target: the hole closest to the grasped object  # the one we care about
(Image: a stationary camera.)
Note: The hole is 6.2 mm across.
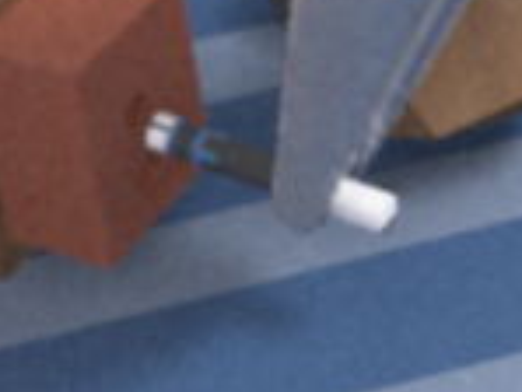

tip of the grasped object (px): (157, 130)
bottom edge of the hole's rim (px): (131, 129)
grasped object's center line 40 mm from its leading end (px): (373, 209)
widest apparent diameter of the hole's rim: 39 px
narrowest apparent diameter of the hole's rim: 20 px
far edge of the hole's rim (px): (146, 113)
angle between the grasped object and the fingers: 72 deg
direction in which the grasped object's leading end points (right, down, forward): [-0.89, -0.23, 0.40]
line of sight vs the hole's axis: 59 deg
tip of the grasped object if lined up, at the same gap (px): (153, 115)
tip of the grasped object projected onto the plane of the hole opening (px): (141, 126)
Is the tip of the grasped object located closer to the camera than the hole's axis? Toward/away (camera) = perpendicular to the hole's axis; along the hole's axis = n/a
no
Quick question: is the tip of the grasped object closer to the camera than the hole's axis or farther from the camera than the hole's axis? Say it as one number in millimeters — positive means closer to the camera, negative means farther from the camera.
-2.5
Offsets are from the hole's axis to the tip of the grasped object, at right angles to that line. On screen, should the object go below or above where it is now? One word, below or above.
above
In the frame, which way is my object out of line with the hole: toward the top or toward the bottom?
bottom
